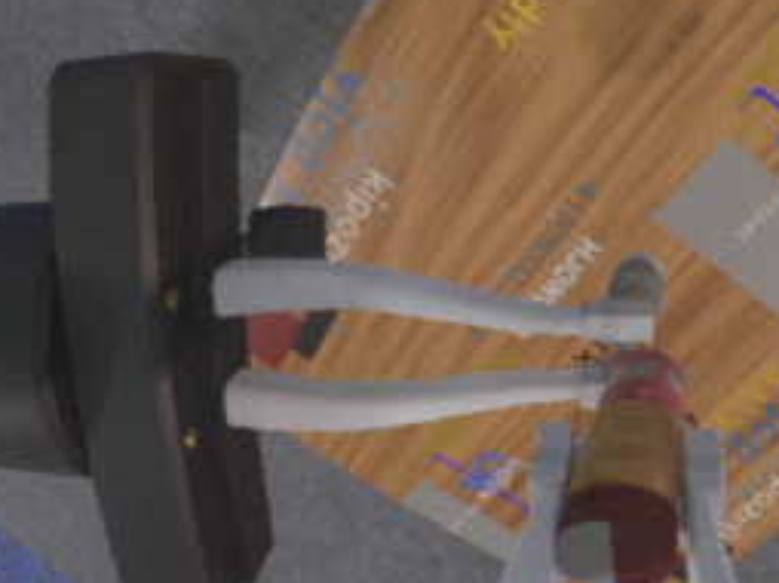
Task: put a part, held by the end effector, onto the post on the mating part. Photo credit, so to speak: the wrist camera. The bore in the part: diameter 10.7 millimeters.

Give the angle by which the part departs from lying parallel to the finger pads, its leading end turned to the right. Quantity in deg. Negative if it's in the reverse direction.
4

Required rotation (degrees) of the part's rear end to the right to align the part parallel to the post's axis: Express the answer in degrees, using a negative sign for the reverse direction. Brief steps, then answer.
Leading end at (648, 380)
50 mm back along its center line: (618, 527)
If it were straight, that would be at (642, 492)
The difference has a component of 21.3 px to the left
At about 6.14 px/mm, that's 21.3 / 6.14 = 3.5 mm
Its rear end leans asin(3.5 / 50) = 4° that way, so its leading end points to the right
So: 4

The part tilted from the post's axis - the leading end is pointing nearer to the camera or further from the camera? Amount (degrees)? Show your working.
Leading end at (648, 380)
50 mm back along its center line: (618, 527)
If it were straight, that would be at (642, 492)
The difference has a component of 39.2 px further from the camera
At about 5.2 px/mm, that's 39.2 / 5.2 = 7.5 mm
Its rear end leans asin(7.5 / 50) = 9° that way, so its leading end points nearer to the camera
So: 9° nearer

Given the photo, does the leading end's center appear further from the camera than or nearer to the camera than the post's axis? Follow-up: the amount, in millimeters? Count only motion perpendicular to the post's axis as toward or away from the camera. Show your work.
Leading end at (648, 380), post at (626, 371)
Gap along the axis ≈ 6.9 mm
Pushed straight on, it lands at (648, 369)
Its miss has a component of 4.2 px nearer to the camera
Scale that way ≈ 4.07 px/mm
Offset = 4.2 / 4.07 = 1.0 mm
So: 1.0 mm nearer
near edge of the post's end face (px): (627, 350)
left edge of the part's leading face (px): (612, 375)
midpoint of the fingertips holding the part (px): (629, 456)
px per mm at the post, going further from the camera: 4.1
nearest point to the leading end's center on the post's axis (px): (624, 382)
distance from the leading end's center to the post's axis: 5.2 mm
